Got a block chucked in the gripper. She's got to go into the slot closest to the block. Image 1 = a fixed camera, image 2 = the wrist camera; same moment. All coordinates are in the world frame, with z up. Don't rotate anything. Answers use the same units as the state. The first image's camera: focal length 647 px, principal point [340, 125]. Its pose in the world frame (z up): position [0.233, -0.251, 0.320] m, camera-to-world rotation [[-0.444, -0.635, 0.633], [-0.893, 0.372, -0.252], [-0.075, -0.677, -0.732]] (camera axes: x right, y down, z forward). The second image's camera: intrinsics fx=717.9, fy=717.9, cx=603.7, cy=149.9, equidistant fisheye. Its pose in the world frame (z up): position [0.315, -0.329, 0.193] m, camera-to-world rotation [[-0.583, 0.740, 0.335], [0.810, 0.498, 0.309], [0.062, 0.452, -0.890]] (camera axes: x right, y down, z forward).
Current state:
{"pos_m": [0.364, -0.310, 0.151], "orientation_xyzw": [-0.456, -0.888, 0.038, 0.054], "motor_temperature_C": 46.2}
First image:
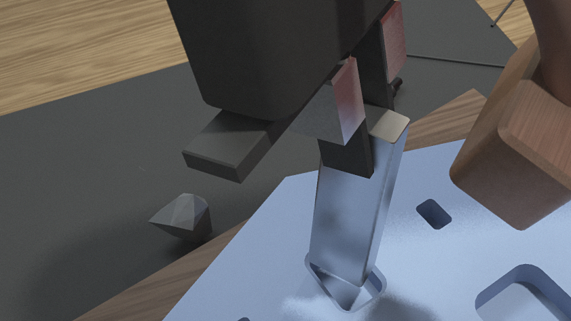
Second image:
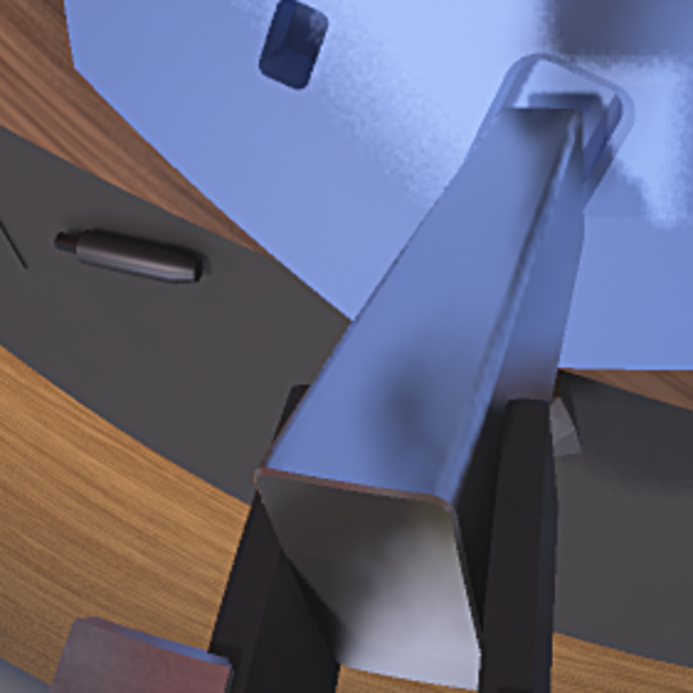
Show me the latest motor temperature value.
46.2 C
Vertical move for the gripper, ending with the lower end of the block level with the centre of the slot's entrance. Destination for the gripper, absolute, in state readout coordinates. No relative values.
[0.364, -0.310, 0.144]
